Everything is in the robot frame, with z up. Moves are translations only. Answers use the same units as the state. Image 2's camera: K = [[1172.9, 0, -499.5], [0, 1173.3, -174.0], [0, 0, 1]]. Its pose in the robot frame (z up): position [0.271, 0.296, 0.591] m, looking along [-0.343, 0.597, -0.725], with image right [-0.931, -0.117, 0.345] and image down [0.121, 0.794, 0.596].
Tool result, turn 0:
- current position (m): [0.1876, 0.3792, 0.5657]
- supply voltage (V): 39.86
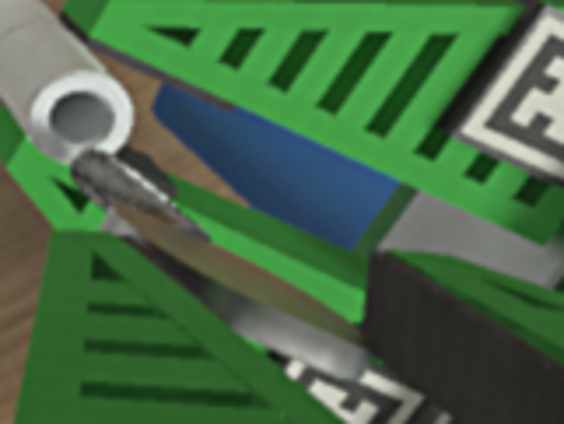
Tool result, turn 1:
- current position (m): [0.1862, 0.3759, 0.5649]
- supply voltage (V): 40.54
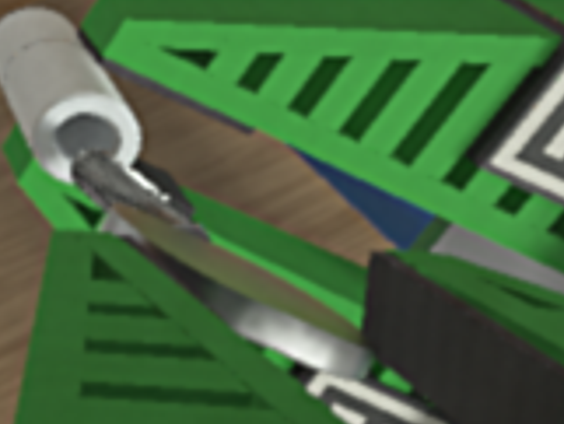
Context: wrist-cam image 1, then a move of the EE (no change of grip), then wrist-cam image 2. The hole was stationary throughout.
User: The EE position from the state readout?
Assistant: [0.1862, 0.3759, 0.5649]
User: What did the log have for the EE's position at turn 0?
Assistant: [0.1876, 0.3792, 0.5657]
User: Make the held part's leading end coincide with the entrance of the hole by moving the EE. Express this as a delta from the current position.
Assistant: [-0.0019, -0.0002, -0.0032]
